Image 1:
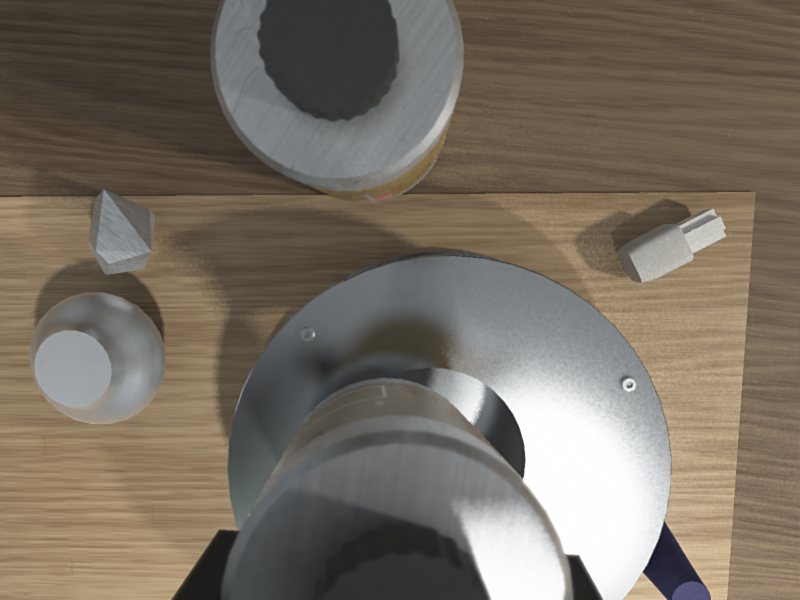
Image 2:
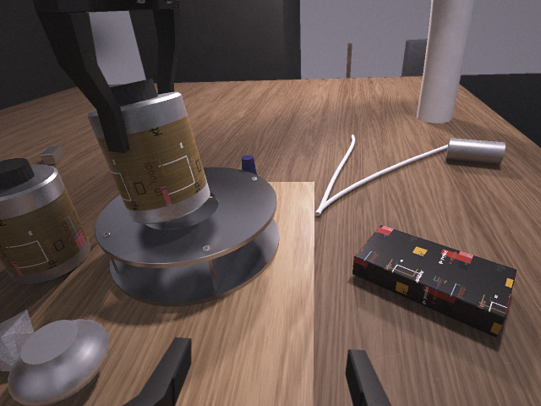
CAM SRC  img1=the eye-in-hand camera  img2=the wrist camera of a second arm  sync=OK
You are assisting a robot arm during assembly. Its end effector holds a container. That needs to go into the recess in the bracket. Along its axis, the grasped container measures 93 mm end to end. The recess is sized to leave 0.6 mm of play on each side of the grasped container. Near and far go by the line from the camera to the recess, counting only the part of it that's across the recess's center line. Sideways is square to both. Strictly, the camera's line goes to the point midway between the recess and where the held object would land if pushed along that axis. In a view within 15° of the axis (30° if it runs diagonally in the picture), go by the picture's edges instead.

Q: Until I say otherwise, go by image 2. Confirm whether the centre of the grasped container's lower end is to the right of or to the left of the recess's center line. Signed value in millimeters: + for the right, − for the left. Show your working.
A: Leading end at (171, 205), recess at (180, 207)
Gap along the axis ≈ 11.5 mm
Pushed straight in, it lands at (174, 217)
Its miss has a component of 8.0 px to the left
Scale that way ≈ 1.25 px/mm
Offset = 8.0 / 1.25 = 6.4 mm
=> -6.4
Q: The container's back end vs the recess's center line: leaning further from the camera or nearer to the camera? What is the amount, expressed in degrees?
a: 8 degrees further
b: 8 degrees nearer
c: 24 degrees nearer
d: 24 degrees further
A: a
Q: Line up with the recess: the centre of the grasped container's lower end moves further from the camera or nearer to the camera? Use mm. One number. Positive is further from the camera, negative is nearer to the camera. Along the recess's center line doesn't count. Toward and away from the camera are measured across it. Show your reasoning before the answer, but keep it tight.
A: Image 2: leading end at (171, 205), recess at (180, 207)
Image 1: leading end at (385, 476), recess at (430, 460)
Let g be the gap along the axis, d the offset away from image 2's camera, and s the offset to the right in image 2
s ≈ -6.4 mm
In image 2 it looks 3.5 mm out along the axis: 0.87 g + 0.49 d + 0.01 s = 3.5
In image 1 it looks -14.8 mm across the axis (right is positive): 0.91 d + 0.41 s = -14.8
Solving: g = 11.6 mm, d = -13.4 mm
=> 13.4
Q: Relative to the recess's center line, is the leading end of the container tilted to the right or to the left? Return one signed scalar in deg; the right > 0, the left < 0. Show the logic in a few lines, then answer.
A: Leading end at (171, 205)
50 mm back along its center line: (150, 144)
If it were straight, that would be at (156, 145)
The difference has a component of 5.7 px to the left
At about 1.45 px/mm, that's 5.7 / 1.45 = 3.9 mm
Its back end leans asin(3.9 / 50) = 4° that way, so its leading end points to the right
=> 4
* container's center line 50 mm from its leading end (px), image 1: (392, 541)
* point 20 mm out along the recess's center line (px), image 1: (432, 487)
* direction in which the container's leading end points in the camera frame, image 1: [-0.06, 0.02, 1.00]
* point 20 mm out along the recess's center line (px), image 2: (175, 186)
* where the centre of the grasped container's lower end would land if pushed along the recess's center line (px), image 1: (387, 462)
